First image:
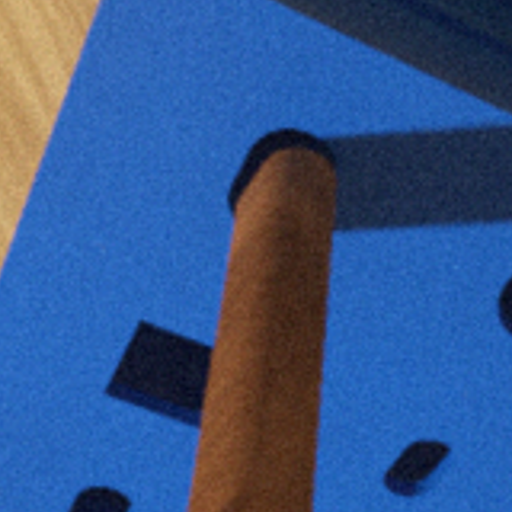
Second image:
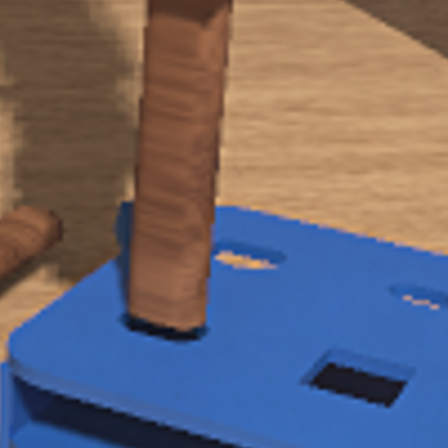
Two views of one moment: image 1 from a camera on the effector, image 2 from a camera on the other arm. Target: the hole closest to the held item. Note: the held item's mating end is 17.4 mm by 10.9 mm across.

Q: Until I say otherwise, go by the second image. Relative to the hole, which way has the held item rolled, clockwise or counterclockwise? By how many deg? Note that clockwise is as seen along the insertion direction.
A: clockwise, 5.9°
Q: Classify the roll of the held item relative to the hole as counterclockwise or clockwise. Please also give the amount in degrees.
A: clockwise, 5.9°
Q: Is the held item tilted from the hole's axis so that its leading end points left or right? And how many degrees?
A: right, 0.1°
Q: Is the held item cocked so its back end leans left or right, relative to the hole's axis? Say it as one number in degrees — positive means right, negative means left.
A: -0.1
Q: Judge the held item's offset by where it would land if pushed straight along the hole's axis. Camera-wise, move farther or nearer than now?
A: Nearer
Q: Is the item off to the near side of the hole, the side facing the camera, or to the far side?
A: far
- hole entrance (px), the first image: (281, 185)
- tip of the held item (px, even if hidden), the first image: (286, 195)
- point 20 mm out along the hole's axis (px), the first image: (270, 274)
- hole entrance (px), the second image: (163, 324)
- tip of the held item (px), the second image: (166, 315)
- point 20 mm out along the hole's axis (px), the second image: (169, 235)
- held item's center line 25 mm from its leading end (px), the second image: (174, 202)
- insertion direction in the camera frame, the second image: [-0.08, 0.90, 0.42]
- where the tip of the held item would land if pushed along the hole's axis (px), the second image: (165, 322)
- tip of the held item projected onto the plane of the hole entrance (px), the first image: (287, 188)
